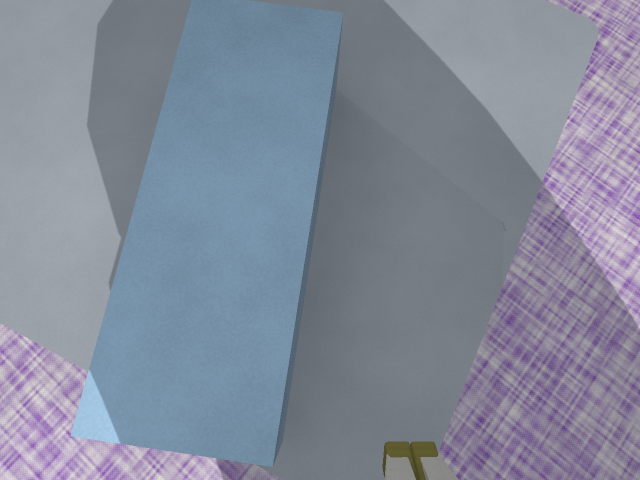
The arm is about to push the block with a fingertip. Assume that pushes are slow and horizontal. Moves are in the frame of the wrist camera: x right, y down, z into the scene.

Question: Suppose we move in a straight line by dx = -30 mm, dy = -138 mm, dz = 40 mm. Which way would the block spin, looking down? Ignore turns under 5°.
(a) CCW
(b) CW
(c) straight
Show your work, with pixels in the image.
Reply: The push goes from (408, 454) to (308, 44).
In the image, it goes mostly up.
The center of mass is at (237, 217). Projected to the push's height, it's at (232, 204).
The push's line passes right of the center of mass.
Pushing up, right of the center of mass, turns it counterclockwise.
Answer: a

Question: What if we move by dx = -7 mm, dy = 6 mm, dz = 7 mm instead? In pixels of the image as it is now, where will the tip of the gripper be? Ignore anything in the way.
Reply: (381, 462)

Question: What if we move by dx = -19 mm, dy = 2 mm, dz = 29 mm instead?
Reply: (338, 423)
